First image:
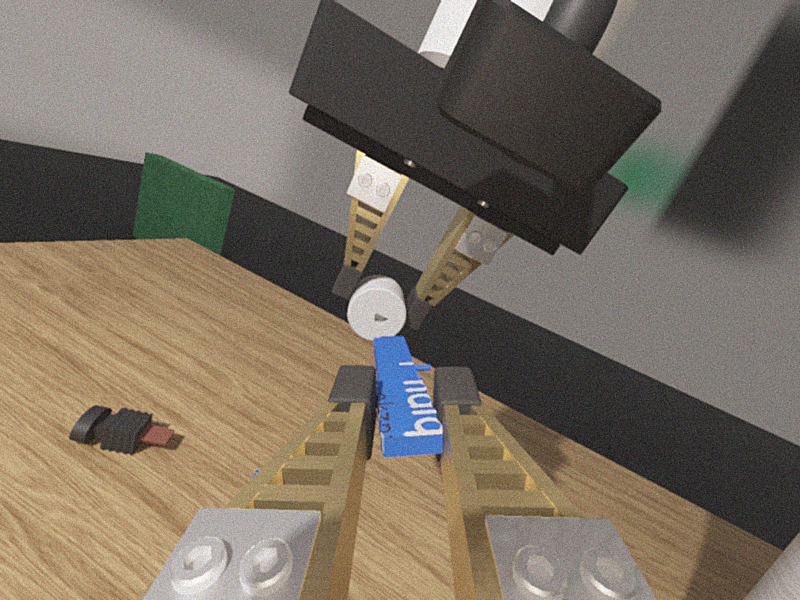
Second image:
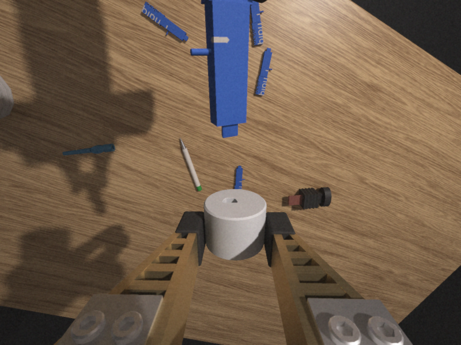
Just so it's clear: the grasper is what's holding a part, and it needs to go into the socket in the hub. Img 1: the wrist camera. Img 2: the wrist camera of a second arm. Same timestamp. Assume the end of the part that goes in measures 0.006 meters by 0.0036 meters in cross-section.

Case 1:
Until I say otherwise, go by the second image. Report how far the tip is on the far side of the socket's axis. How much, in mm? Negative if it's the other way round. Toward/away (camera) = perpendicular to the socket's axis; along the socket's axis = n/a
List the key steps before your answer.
The second image: tip at (228, 135), socket at (229, 200)
The first image: tip at (387, 340), socket at (380, 319)
Let g be the gap along the axis, d the offset away from the second image's camera, and s the offset to the right in the second image
s ≈ -0.5 mm
In the second image it looks 23.1 mm out along the axis: 0.88 g + 0.47 d = 23.1
In the first image it looks 7.7 mm out along the axis: 0.42 g + 0.83 d - 0.37 s = 7.7
Solving: g = 29.3 mm, d = -5.8 mm
So: -5.8
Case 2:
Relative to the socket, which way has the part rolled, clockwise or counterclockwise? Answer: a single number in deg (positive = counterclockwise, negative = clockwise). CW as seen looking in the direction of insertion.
27
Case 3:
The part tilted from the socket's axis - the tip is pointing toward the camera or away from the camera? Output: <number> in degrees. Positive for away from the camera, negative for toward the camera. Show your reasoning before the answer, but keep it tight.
Tip at (228, 135)
30 mm back along its center line: (227, 35)
If it were straight, that would be at (227, 38)
The difference has a component of 4.0 px toward the camera
At about 0.89 px/mm, that's 4.0 / 0.89 = 4.5 mm
Its tail end leans asin(4.5 / 30) = 9° that way, so its tip points away from the camera
So: 9
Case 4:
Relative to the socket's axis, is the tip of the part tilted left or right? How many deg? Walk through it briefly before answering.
Tip at (228, 135)
30 mm back along its center line: (227, 35)
If it were straight, that would be at (227, 38)
The difference has a component of 0.4 px left
At about 3.35 px/mm, that's 0.4 / 3.35 = 0.1 mm
Its tail end leans asin(0.1 / 30) = 0° that way
So: 0 degrees
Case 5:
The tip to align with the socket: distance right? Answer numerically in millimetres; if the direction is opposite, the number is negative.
0.5
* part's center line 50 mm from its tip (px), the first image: (405, 411)
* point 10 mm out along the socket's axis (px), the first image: (380, 329)
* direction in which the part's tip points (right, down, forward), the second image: [0.01, 0.87, 0.49]
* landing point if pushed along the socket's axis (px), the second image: (228, 206)
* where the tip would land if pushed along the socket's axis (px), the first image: (386, 309)
